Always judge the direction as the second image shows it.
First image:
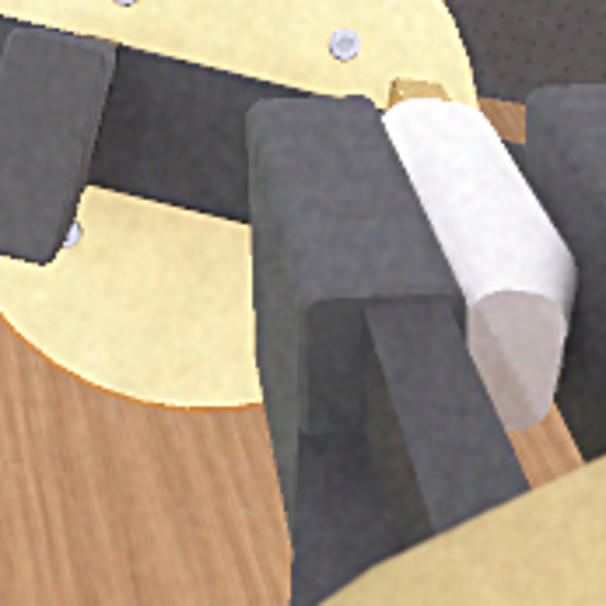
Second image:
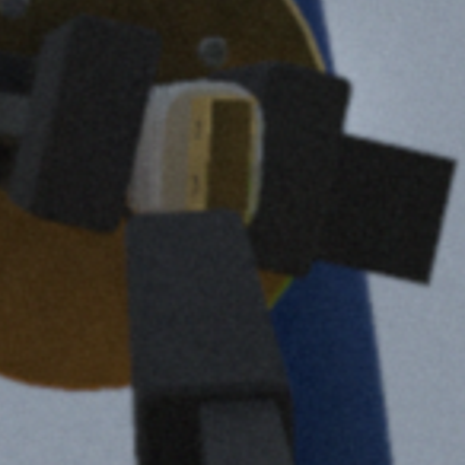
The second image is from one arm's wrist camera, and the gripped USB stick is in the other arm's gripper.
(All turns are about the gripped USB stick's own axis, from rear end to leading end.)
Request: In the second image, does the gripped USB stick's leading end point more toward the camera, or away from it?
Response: Toward
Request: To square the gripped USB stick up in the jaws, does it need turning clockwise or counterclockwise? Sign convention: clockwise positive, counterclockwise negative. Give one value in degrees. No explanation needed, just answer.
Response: 10
